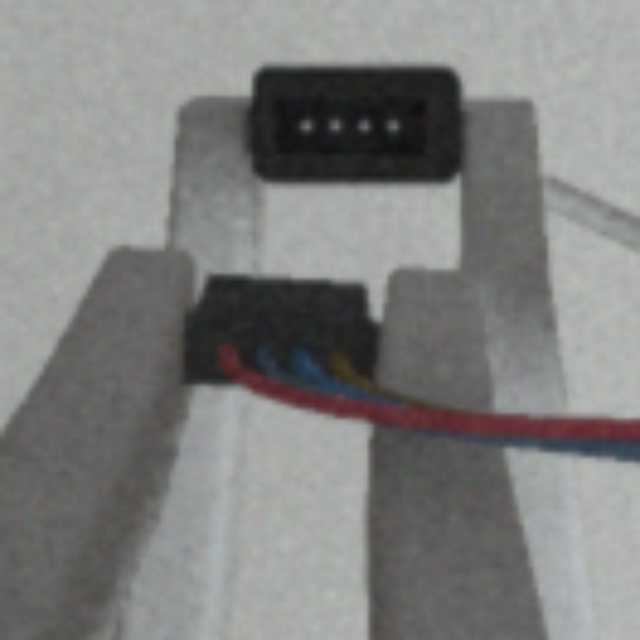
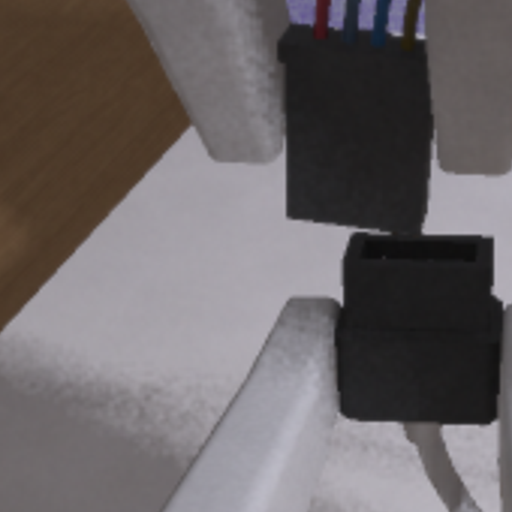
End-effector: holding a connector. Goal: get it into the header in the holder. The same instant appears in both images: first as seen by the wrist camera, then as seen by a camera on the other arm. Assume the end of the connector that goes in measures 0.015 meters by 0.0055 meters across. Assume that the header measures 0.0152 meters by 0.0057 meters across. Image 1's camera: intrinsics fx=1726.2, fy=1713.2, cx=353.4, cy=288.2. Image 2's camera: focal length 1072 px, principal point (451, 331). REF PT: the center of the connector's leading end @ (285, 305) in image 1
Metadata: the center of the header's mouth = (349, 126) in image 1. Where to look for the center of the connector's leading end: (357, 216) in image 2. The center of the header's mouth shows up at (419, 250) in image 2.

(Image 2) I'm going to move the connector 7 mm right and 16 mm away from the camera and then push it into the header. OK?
No. Tilt the connector's back end 4.3 degrees left and 5.6 degrees away from the camera, pivoting on its leading end. Roll it 3.4 degrees counterclockwise, as seen from its back end. Then make that move, and slide it straight in.

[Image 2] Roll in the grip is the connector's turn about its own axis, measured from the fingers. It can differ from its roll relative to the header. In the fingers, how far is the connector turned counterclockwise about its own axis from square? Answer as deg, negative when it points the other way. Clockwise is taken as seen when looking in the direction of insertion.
-0.2

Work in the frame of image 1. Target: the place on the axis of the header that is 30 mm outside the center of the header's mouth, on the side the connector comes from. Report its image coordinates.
(325, 132)

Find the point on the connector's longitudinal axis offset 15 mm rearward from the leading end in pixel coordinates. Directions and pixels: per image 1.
(282, 341)

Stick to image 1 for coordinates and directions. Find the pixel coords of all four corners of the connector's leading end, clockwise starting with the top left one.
(207, 272), (366, 281), (362, 337), (204, 328)

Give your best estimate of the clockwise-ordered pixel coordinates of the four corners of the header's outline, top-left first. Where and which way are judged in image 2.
(364, 239), (477, 242), (475, 261), (358, 258)

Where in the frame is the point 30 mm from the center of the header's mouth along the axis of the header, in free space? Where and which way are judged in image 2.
(414, 20)

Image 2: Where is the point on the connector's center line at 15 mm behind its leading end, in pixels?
(362, 91)

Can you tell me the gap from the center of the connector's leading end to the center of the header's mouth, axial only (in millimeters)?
12 mm

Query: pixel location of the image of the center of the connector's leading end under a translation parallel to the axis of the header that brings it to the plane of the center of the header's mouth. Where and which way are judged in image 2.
(362, 311)

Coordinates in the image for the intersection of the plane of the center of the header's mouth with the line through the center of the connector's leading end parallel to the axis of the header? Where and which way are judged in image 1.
(297, 290)
